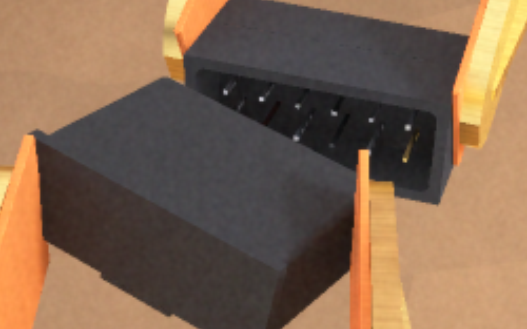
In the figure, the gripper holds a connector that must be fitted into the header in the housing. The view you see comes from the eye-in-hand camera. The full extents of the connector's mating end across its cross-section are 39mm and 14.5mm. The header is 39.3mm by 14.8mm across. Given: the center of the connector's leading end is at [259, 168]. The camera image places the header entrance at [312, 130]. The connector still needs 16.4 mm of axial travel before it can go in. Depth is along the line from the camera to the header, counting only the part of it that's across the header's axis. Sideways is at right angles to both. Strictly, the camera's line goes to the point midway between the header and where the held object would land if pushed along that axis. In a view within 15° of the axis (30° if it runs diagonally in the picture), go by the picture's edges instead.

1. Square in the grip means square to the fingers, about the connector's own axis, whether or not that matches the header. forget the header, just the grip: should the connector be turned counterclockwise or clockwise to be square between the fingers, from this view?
counterclockwise
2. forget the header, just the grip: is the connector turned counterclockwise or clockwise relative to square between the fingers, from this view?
clockwise
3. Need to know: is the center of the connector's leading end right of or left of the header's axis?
left
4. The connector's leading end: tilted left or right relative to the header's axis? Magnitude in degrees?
16.2 degrees right
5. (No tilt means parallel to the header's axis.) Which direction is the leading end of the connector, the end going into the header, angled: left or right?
right
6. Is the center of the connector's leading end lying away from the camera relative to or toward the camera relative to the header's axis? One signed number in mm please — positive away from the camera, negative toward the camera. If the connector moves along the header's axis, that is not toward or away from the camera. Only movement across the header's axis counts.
-0.6
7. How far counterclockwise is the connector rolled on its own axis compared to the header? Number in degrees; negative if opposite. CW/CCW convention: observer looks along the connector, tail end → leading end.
-7.8
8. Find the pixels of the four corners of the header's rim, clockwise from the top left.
[195, 67], [437, 113], [428, 193], [195, 146]
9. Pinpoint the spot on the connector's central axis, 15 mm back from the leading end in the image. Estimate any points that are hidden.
[200, 207]
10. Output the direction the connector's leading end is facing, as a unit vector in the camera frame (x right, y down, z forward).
[0.48, -0.39, 0.79]
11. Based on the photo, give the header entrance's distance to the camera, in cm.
20.8 cm
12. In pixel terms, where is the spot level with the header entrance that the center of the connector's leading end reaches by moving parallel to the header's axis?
[292, 115]
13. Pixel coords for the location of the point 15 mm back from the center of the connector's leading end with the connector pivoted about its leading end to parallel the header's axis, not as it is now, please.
[226, 223]
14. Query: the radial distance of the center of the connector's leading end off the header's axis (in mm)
4.0
